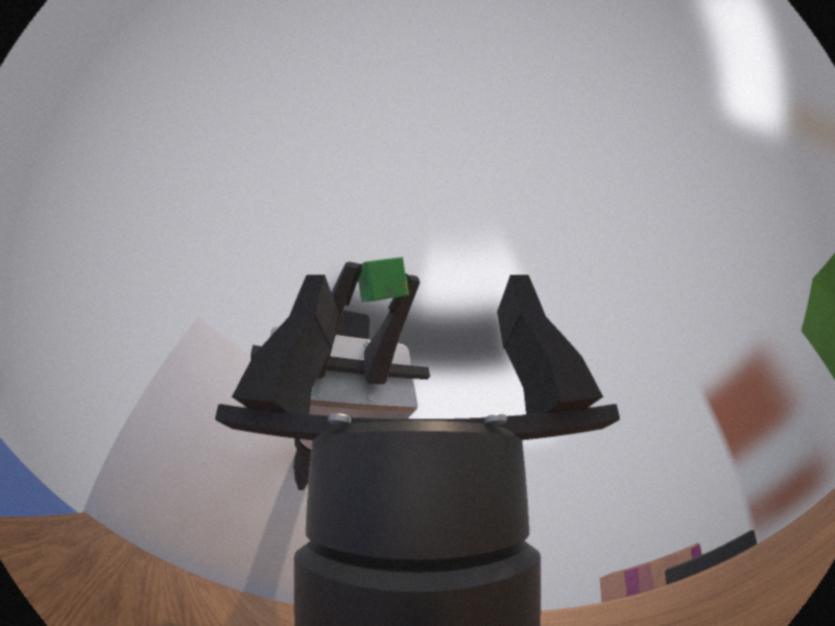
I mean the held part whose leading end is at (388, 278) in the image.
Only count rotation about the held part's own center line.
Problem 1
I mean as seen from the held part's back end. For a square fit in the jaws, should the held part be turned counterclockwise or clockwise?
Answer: counterclockwise
